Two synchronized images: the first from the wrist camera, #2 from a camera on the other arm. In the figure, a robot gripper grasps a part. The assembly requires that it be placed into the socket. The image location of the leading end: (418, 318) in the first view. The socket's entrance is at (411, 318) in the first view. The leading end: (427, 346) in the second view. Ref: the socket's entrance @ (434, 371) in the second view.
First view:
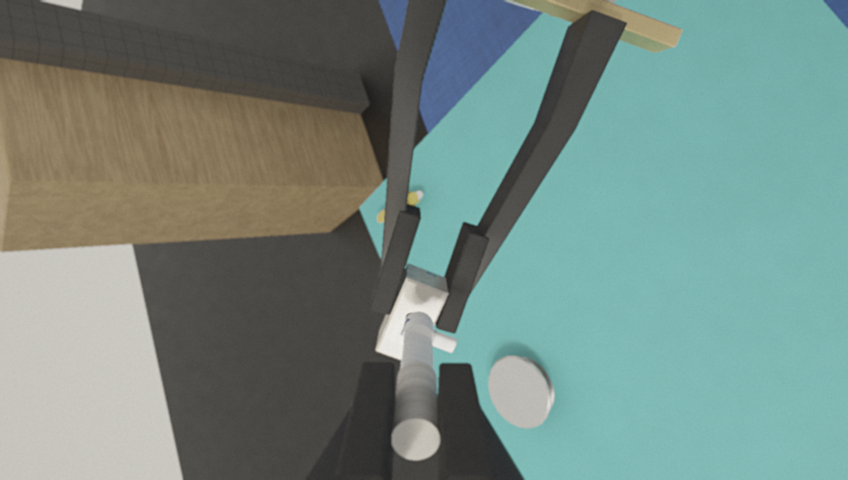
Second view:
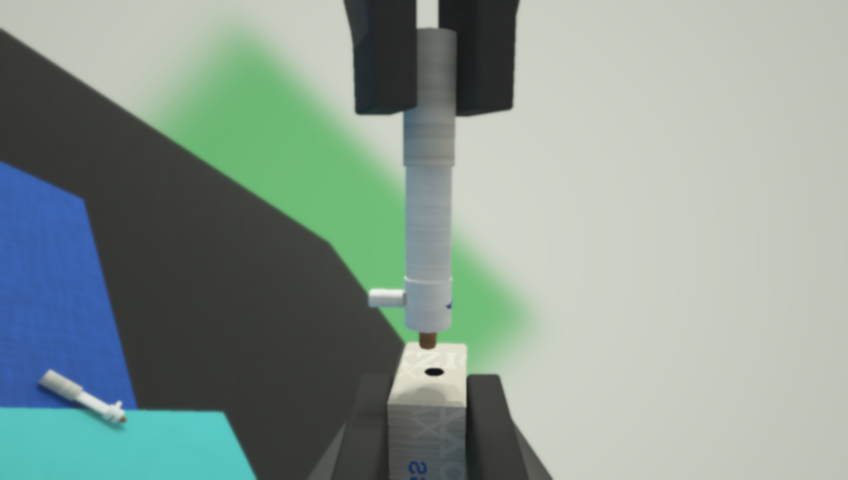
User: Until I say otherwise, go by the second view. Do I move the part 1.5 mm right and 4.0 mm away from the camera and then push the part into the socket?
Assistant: Yes. It's already straight, so go ahead.
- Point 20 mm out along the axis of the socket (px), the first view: (410, 343)
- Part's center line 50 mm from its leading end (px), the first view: (416, 402)
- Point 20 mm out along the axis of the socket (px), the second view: (434, 288)
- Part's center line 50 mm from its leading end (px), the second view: (429, 109)
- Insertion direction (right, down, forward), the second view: [0.00, 0.98, 0.22]
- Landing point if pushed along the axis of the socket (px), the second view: (427, 379)
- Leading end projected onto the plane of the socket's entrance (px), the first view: (418, 309)

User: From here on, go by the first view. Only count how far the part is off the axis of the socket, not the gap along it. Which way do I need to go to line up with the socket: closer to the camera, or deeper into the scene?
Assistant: Deeper into the scene.

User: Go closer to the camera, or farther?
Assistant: Farther.
